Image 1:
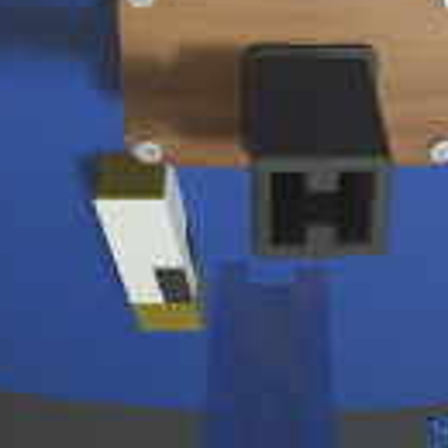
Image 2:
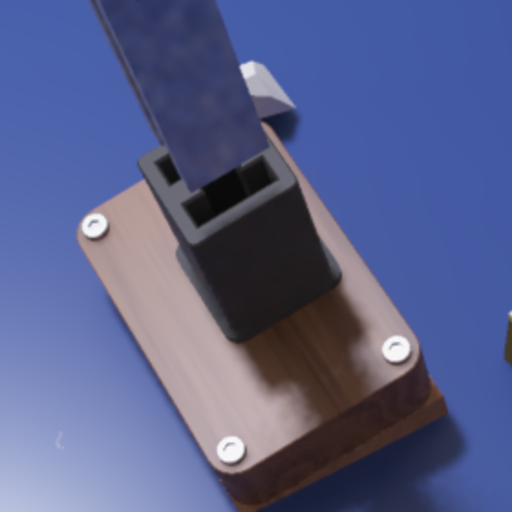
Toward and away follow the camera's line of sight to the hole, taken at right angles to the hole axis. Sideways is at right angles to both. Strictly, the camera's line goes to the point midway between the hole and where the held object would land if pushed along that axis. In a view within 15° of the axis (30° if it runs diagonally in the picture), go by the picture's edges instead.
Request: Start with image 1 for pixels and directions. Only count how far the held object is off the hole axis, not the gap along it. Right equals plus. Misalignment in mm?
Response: -10 mm

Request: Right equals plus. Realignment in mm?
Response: 10 mm

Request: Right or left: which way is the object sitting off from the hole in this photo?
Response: left

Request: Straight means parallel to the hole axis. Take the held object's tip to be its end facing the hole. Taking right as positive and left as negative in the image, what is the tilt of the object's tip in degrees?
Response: 2°

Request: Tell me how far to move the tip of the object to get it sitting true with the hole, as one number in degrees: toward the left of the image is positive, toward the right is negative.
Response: 2°

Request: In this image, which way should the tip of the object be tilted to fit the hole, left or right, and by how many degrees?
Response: Left, 2 degrees
